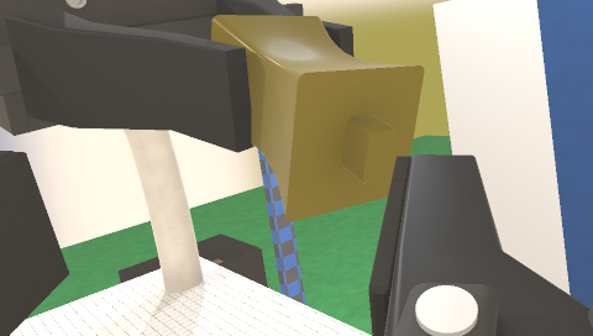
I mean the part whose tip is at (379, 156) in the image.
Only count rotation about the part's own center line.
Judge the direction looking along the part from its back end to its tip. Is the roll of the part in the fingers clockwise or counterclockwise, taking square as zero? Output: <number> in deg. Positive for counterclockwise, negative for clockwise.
5
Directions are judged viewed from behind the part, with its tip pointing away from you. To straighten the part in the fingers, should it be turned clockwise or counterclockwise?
Clockwise
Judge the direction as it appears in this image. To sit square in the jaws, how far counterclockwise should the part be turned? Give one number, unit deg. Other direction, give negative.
5
